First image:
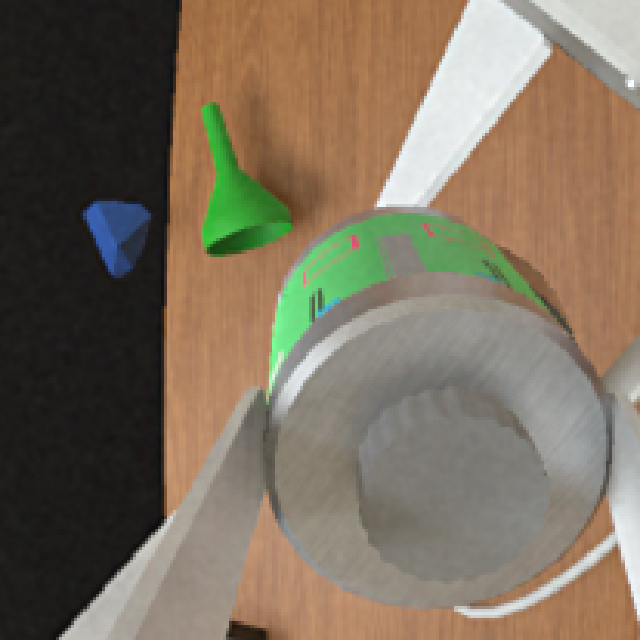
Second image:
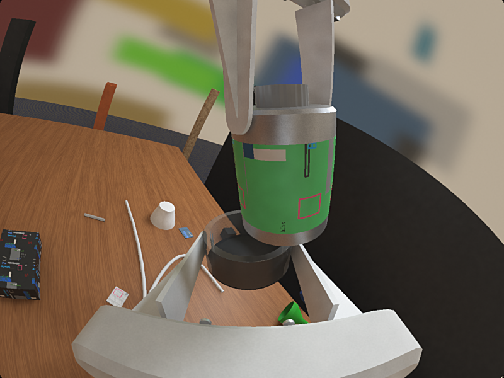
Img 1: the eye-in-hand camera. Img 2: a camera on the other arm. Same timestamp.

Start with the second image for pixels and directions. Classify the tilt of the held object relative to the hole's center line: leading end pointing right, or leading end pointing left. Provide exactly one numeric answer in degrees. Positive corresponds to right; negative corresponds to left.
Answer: 6
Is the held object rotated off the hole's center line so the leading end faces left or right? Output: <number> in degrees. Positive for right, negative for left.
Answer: 6
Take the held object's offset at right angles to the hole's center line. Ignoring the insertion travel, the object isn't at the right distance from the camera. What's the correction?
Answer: Move it farther from the camera.
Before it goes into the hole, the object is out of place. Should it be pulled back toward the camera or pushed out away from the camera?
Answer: Pushed out
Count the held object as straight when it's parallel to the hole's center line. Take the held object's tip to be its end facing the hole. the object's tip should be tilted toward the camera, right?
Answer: yes
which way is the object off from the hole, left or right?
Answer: right
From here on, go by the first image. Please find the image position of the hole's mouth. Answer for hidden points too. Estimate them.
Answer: [450, 396]
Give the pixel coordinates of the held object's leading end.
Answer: [399, 326]
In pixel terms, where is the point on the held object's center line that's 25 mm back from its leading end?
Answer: [410, 361]
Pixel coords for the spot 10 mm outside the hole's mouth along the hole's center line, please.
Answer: [450, 410]
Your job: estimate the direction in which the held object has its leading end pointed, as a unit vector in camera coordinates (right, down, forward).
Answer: [-0.15, -0.18, 0.97]
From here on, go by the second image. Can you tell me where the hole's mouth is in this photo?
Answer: [248, 230]
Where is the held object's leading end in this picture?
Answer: [285, 218]
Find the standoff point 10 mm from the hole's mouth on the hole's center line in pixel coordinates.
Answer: [248, 220]
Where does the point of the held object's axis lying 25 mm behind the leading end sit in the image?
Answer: [285, 188]
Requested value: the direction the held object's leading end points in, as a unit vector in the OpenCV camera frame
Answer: [0.09, 0.89, 0.46]
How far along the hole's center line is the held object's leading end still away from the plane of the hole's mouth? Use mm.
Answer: 20.8 mm
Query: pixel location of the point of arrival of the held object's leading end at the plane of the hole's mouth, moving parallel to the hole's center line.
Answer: [282, 241]
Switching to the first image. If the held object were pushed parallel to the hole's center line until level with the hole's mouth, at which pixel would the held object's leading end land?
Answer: [403, 301]
